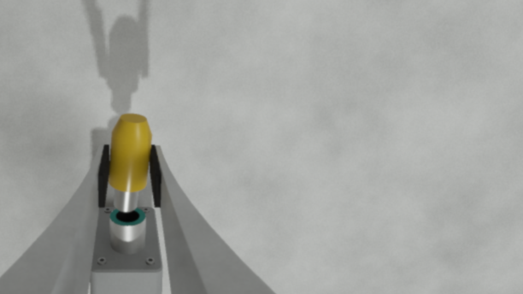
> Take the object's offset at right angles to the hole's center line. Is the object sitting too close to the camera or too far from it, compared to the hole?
Too close
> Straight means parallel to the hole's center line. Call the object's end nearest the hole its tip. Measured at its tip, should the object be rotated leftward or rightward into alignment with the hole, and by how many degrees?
Rightward, 4.8°
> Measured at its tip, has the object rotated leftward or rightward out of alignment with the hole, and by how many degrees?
Leftward, 4.8°
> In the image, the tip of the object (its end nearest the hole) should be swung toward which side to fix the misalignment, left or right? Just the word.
right
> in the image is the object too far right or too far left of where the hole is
too far left
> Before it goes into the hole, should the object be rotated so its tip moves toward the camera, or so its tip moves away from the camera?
It should be rotated so its tip moves toward the camera.
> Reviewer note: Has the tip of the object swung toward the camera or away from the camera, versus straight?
The tip has swung 4.8° away from the camera.
